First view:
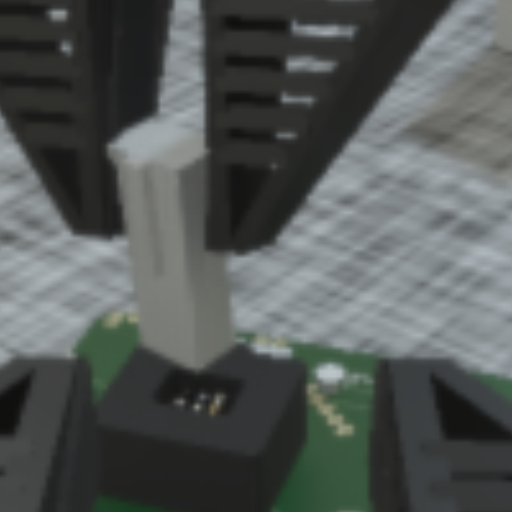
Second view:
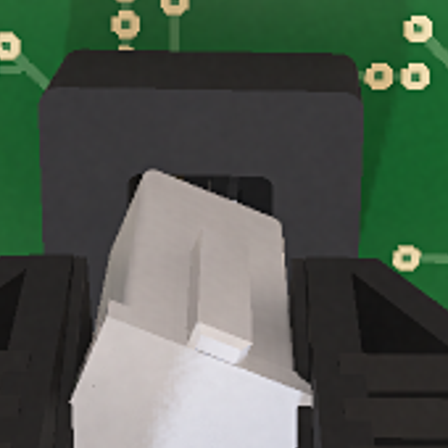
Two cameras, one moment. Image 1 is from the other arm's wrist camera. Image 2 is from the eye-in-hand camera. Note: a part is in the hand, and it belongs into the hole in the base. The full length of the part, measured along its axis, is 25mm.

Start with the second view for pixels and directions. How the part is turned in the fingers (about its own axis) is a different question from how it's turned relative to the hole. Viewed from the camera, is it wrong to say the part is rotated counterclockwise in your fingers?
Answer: Yes
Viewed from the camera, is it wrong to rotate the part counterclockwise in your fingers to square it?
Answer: No
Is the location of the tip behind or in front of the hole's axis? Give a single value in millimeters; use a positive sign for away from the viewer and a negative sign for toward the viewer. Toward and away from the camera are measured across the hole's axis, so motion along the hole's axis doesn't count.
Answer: -1.7
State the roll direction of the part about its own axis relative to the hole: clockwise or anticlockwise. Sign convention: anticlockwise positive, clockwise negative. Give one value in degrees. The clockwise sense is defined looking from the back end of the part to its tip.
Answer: -23
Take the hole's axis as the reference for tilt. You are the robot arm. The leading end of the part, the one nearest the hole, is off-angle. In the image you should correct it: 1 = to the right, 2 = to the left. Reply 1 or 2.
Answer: 1
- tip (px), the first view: (188, 346)
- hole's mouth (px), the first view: (198, 390)
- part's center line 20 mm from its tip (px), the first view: (169, 185)
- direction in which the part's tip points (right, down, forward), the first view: [0.07, 0.82, 0.57]
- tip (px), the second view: (195, 239)
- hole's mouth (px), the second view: (200, 226)
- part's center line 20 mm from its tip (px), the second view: (187, 378)
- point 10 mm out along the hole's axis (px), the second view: (190, 281)
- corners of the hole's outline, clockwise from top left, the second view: (127, 173), (273, 176), (271, 277), (128, 274)
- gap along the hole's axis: 7.4 mm
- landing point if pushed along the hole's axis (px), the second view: (202, 201)
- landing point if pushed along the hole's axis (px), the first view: (192, 399)
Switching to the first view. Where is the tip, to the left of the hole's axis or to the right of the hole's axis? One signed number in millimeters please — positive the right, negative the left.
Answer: -0.8
